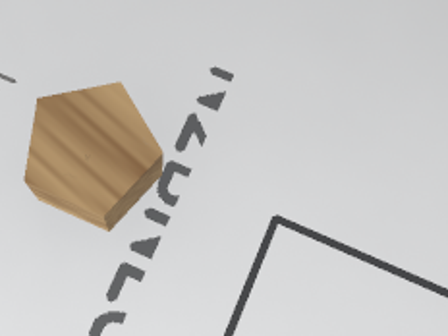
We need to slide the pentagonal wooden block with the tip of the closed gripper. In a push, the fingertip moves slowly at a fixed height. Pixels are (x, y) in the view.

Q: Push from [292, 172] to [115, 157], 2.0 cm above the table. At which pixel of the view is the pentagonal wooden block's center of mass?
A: [93, 157]

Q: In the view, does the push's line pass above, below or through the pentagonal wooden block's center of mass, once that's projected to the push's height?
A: Through it

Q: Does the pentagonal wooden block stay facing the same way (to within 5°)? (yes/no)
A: yes
